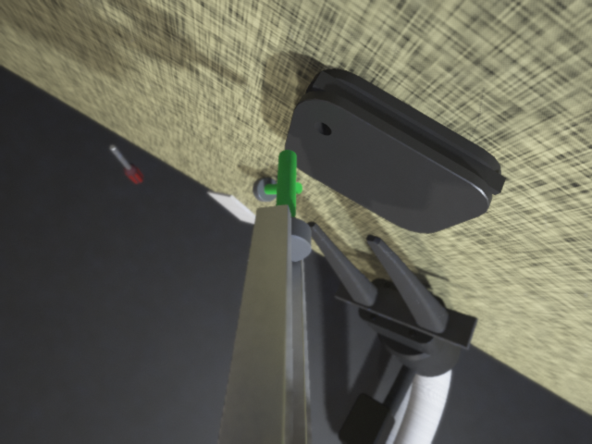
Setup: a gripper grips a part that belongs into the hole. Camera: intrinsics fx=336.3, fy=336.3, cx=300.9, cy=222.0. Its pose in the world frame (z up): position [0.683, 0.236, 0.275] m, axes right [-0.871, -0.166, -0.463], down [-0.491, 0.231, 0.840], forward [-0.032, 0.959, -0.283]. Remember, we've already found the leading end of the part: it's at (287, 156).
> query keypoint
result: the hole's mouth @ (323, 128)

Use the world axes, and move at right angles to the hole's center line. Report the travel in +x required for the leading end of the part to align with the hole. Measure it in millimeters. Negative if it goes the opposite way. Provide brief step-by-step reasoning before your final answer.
Move right ≈ 6.5 mm, along [-1.00, 0.08, 0.00]
Move away from the camera ≈ -11.0 mm, along [0.08, 1.00, 0.00]
x: 6.5 × -1.0 + -11.0 × 0.08 = -7.4 mm
=> -7.4
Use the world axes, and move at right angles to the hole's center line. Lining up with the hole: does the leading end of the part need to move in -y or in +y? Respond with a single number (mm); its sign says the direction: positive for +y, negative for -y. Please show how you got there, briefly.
Move right ≈ 6.5 mm, along [-1.00, 0.08, 0.00]
Move away from the camera ≈ -11.0 mm, along [0.08, 1.00, 0.00]
y: 6.5 × 0.08 + -11.0 × 1.0 = -10.5 mm
=> -10.5
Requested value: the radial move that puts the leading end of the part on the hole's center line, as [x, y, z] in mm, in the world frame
[-7.4, -10.4, 0.0]
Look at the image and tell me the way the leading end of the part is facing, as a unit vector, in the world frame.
[0.38, 0.37, -0.85]
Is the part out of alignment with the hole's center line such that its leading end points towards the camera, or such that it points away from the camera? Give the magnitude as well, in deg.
Away, 25°
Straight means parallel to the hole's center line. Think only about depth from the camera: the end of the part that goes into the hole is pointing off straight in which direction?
Away from the camera
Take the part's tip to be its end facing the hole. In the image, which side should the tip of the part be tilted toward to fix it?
Right
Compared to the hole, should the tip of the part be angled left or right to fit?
Right.
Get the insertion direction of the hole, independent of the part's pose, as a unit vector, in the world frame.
[0.00, 0.00, -1.00]
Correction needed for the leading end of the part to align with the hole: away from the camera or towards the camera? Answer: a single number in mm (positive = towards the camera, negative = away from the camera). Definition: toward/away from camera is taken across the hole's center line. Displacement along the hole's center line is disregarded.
11.0
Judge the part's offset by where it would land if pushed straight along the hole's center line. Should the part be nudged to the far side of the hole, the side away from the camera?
No
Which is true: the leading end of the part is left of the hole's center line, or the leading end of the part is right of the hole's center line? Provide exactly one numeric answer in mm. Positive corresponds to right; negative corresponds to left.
-6.5
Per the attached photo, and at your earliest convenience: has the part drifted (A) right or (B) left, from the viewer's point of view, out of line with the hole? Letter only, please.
B
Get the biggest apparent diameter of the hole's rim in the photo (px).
19 px
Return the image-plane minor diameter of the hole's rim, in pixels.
10 px
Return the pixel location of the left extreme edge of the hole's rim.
(314, 123)
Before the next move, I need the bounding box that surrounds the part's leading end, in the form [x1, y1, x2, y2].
[278, 149, 296, 162]
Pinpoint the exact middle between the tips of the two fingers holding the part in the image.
(282, 229)
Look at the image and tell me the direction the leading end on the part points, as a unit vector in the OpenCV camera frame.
[0.00, -0.81, 0.58]
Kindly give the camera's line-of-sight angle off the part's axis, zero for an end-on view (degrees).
43°
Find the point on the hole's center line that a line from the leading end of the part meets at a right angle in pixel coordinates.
(307, 154)
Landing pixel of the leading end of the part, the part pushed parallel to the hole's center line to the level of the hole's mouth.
(302, 132)
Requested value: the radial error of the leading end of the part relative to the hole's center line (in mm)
12.8 mm
